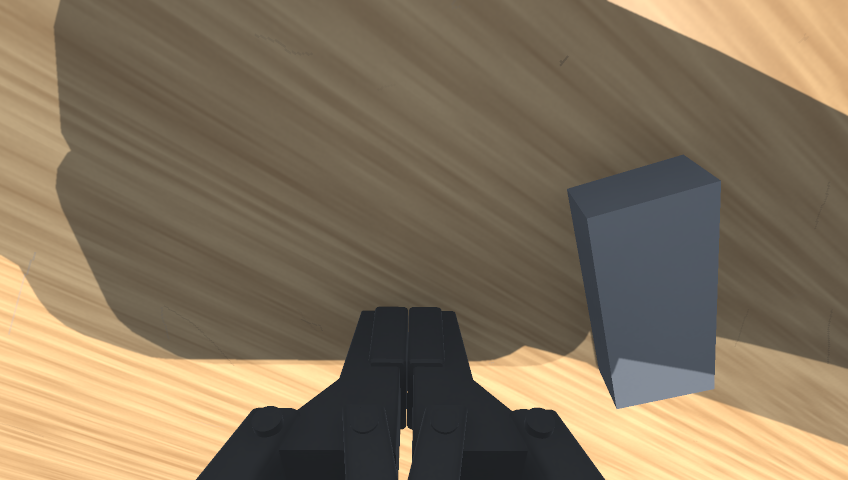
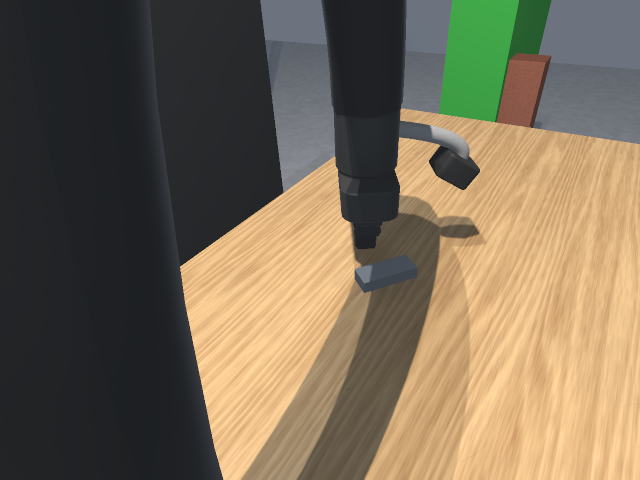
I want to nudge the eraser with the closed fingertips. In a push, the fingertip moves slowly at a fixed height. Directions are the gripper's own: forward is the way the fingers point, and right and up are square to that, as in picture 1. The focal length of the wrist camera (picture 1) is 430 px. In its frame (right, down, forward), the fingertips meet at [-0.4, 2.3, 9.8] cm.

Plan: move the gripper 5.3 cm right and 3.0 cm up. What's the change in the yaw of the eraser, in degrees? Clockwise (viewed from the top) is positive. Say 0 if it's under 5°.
36
